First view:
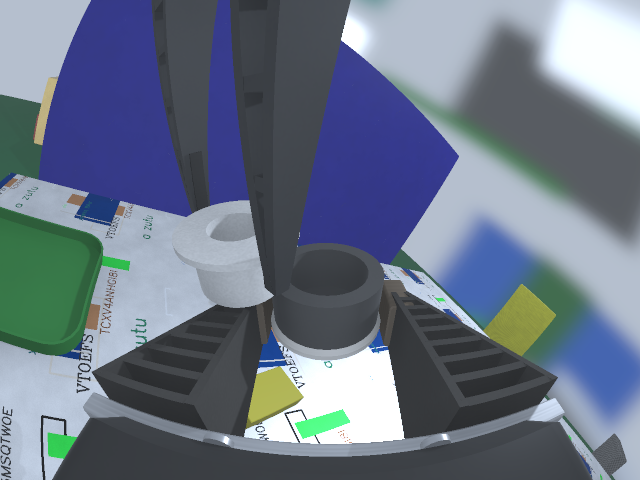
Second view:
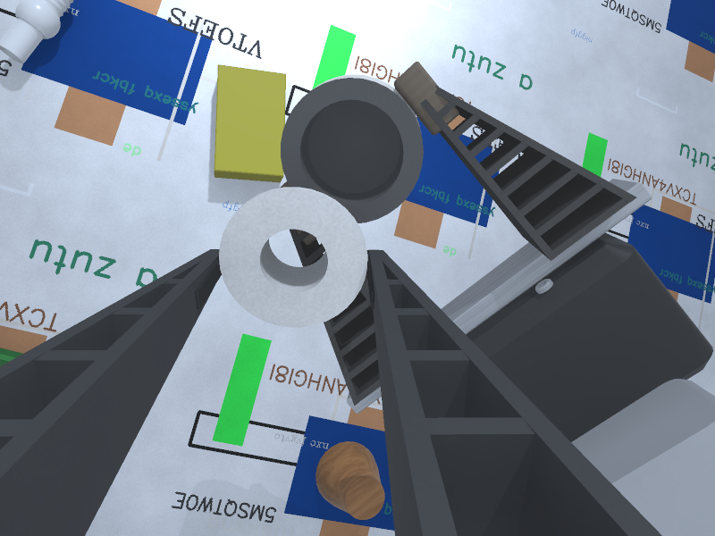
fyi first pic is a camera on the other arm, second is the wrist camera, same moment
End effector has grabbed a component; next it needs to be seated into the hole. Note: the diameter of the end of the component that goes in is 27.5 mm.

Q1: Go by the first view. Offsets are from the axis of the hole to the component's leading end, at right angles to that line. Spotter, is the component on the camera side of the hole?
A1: Yes

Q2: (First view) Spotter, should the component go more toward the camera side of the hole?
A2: No

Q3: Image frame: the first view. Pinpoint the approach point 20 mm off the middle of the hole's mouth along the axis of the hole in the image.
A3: [328, 214]

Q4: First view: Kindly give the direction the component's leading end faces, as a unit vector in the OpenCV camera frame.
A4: [-0.05, 0.85, 0.52]

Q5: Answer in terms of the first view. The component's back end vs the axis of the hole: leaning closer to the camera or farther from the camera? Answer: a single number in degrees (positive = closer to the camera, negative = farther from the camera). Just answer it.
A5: 4

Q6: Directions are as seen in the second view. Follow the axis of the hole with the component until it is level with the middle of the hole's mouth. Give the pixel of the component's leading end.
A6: [299, 238]

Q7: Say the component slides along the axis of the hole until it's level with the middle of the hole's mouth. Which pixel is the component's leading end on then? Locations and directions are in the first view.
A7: [242, 280]

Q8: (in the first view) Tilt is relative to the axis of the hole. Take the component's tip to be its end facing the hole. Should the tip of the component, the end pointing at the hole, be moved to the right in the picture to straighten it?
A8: Yes

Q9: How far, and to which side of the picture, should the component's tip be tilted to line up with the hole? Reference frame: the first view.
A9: 2° to the right

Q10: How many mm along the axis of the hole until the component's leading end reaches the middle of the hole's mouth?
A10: 1.3 mm

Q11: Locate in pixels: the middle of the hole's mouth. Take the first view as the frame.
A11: [327, 269]

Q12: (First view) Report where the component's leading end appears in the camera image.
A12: [242, 277]

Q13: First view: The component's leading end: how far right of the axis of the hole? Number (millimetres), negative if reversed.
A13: -28.1

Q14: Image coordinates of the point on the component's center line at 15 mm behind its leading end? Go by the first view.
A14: [236, 236]

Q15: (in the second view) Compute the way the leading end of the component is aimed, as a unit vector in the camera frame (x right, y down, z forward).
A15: [-0.05, -0.36, 0.93]

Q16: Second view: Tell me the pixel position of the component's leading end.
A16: [298, 239]

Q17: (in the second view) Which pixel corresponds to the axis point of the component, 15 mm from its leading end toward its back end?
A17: [295, 256]

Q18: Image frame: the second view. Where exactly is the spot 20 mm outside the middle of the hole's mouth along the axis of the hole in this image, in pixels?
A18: [348, 164]

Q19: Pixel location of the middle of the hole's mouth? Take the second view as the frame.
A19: [351, 154]

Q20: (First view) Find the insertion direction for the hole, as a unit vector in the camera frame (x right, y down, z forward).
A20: [-0.01, 0.89, 0.45]
